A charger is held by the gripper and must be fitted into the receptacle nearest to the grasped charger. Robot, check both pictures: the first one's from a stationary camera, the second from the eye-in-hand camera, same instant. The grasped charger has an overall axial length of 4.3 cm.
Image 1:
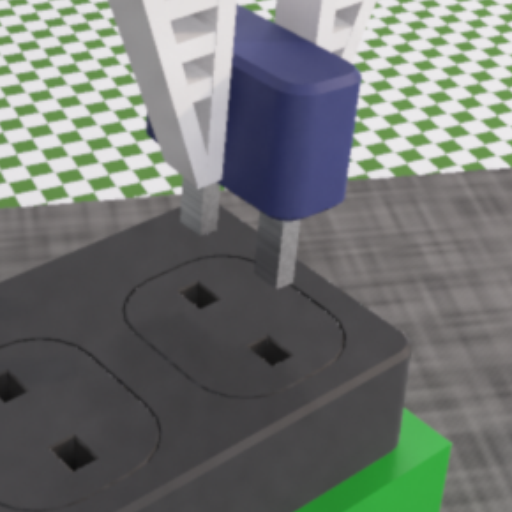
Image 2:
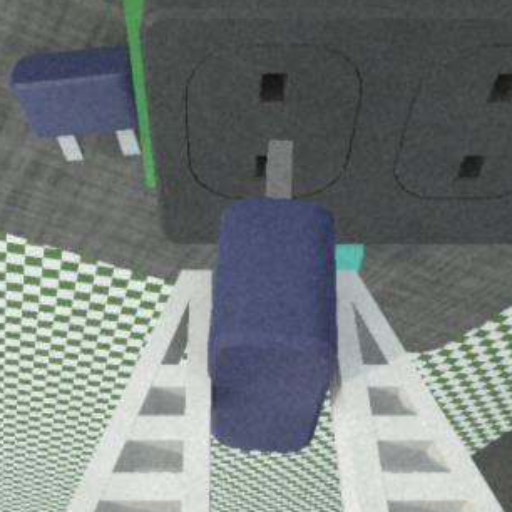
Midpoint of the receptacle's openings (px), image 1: (233, 321)
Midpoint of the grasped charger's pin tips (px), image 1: (234, 253)
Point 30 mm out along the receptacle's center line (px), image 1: (236, 191)
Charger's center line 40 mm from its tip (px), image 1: (251, 50)
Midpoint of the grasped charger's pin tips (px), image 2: (275, 191)
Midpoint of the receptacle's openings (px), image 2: (270, 131)
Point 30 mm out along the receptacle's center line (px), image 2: (279, 249)
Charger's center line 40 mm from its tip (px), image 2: (266, 391)
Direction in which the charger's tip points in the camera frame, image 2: [0.09, -0.79, 0.61]
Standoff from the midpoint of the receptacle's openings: 16 mm
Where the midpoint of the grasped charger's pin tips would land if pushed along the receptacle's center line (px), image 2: (271, 131)
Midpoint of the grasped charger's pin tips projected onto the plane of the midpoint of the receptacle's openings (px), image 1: (233, 322)
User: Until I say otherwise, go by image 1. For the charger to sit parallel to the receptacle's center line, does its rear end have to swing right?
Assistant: No
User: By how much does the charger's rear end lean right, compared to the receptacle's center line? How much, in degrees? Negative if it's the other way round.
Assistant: 3.1
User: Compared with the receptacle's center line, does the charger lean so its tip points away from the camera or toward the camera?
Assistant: Toward
